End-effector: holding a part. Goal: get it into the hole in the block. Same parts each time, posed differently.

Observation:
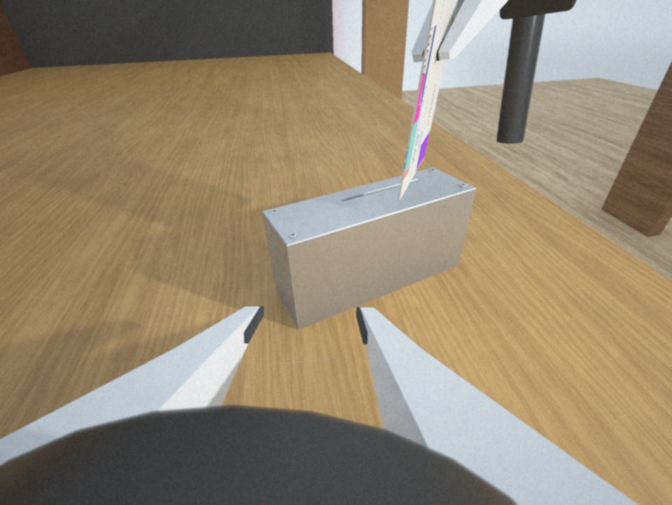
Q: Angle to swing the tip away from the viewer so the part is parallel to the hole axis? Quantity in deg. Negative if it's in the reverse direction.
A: -5

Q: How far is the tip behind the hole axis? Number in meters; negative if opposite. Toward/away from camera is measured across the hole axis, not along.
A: -0.008

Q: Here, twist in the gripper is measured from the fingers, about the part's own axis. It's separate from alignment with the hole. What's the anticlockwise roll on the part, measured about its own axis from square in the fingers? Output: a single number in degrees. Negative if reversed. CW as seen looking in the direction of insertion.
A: +13

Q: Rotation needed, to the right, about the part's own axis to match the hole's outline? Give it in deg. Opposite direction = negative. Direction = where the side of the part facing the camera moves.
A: -38
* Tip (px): (412, 177)
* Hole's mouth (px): (382, 189)

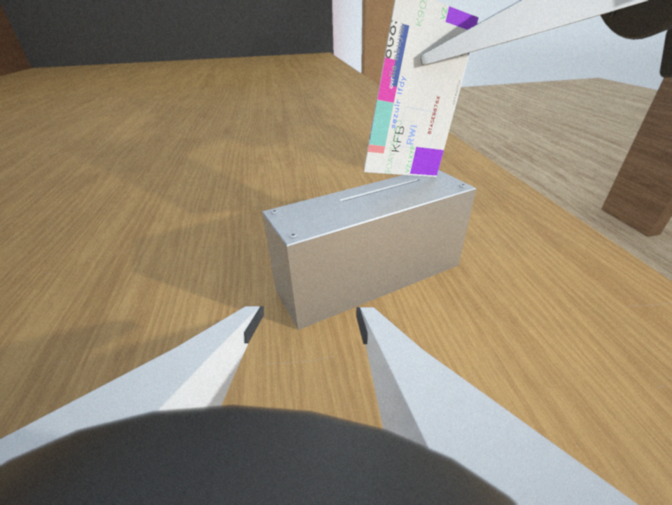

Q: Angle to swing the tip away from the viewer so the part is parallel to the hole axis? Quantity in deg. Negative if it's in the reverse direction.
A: +14

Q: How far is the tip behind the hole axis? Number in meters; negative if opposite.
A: +0.007

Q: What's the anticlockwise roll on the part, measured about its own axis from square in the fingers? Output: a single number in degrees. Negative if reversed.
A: +23

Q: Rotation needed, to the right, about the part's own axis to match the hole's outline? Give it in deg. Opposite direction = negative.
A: +2
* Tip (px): (402, 174)
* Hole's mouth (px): (382, 189)

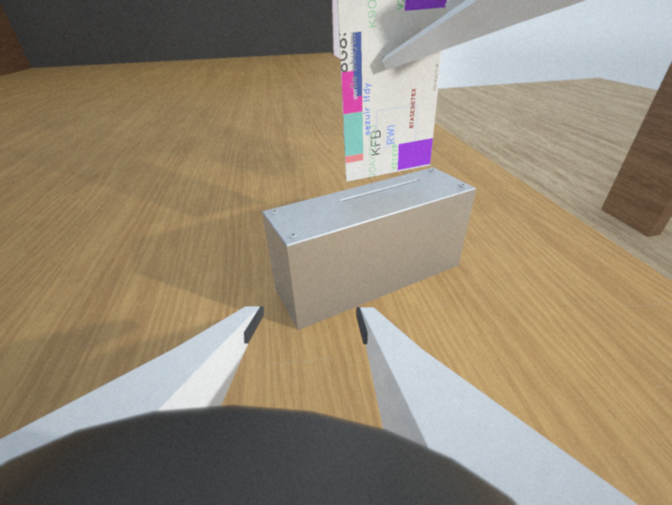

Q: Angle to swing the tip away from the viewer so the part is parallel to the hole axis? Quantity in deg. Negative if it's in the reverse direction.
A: -1

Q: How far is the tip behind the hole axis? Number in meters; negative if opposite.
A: +0.006

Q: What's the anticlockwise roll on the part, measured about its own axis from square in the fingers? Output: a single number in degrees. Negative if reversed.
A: +24

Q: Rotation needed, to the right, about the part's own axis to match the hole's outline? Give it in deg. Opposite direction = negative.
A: +10
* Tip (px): (389, 173)
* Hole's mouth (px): (382, 189)

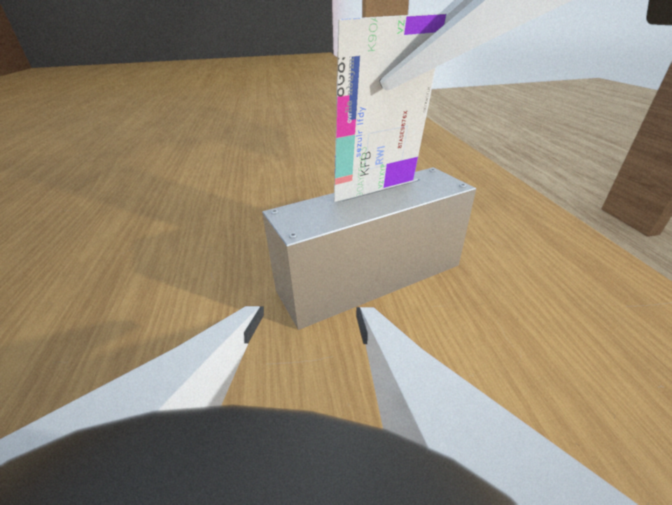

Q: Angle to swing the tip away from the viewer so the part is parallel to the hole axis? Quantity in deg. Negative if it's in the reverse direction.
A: -6

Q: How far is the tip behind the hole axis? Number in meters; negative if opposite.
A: -0.003

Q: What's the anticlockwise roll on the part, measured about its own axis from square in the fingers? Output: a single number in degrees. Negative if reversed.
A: +16

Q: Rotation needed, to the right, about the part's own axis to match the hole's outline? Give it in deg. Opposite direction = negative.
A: +1
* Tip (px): (375, 190)
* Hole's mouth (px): (382, 189)

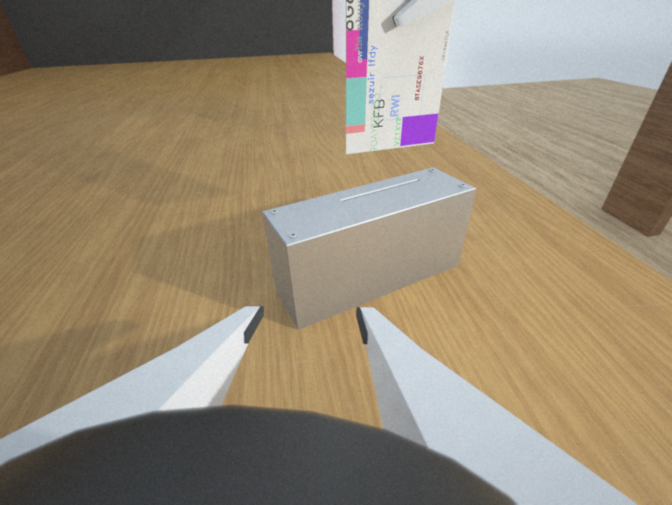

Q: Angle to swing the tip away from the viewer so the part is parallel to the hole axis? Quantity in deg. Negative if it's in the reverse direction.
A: 0

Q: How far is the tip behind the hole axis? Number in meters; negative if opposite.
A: +0.004

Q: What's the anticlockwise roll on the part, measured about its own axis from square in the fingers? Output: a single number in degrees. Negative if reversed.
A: 0

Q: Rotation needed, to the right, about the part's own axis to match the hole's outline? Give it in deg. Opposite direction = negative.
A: +10
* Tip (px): (391, 148)
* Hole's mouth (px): (382, 189)

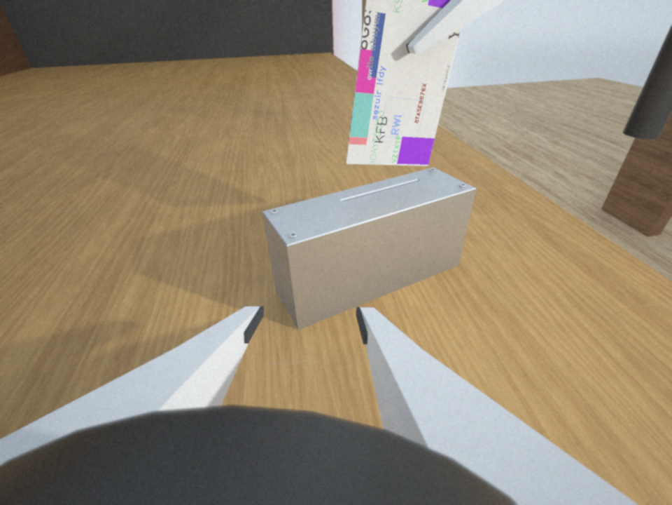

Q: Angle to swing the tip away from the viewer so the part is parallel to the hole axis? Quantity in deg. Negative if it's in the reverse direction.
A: +8

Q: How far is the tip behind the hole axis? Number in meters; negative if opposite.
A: +0.009

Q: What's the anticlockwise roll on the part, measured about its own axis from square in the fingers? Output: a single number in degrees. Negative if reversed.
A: -10

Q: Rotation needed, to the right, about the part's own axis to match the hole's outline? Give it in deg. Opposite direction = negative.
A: +10
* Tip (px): (388, 164)
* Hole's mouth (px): (382, 189)

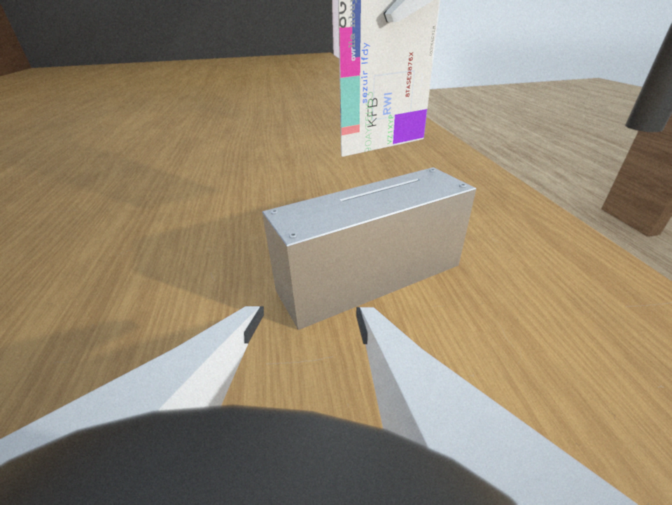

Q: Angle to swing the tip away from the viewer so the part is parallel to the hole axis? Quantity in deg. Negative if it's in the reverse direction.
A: 0

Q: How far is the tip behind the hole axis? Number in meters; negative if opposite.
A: 0.000

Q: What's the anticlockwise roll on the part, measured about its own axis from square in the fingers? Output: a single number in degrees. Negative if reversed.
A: 0

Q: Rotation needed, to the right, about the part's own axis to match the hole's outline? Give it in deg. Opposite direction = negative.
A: 0
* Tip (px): (384, 147)
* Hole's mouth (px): (382, 189)
